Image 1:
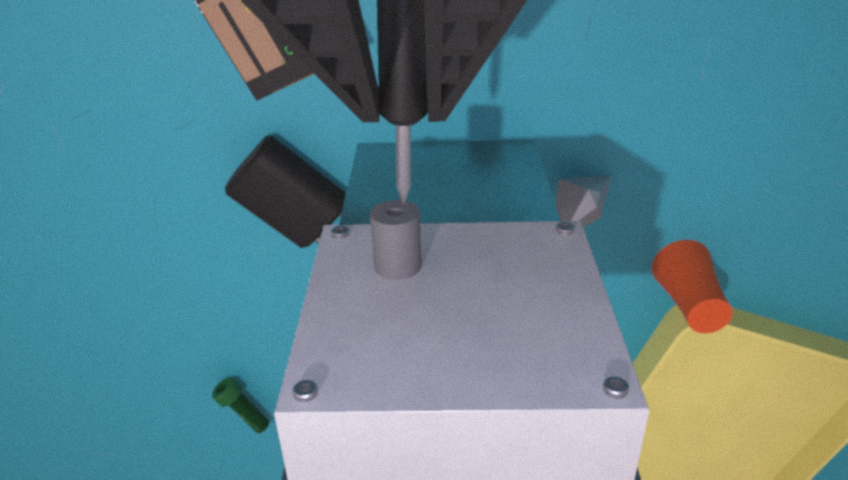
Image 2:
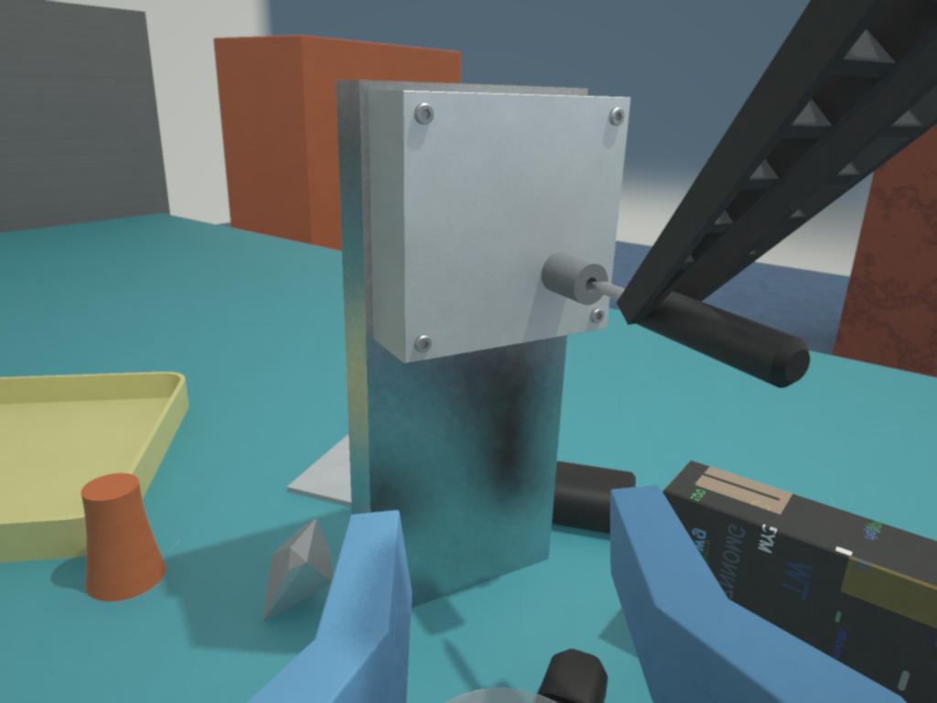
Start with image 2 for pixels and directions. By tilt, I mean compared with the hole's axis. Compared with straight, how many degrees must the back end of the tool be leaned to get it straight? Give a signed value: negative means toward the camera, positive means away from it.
+2.1°

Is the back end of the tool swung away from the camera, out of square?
No

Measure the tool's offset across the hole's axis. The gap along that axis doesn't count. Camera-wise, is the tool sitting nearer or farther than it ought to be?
nearer

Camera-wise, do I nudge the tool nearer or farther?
farther

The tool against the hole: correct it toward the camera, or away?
away
